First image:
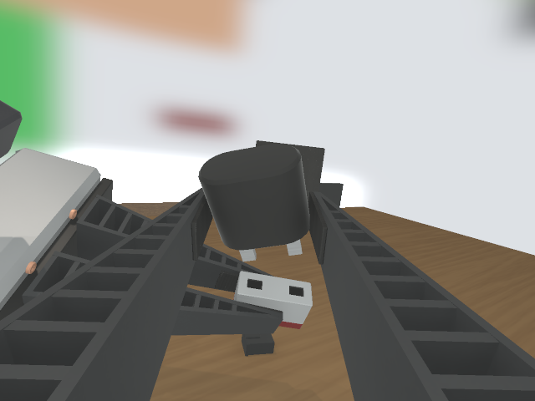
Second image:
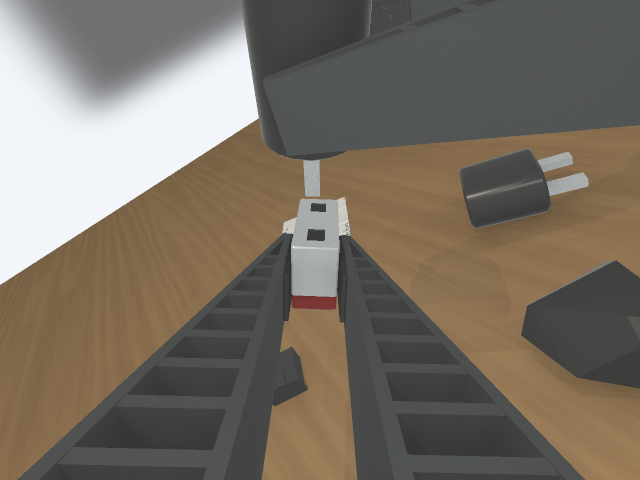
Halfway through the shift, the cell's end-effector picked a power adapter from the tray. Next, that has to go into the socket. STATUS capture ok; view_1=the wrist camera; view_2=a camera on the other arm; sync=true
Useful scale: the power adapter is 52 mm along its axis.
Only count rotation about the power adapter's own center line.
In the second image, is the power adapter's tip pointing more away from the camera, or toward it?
Away
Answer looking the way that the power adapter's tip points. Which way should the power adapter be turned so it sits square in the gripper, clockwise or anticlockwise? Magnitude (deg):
0 degrees
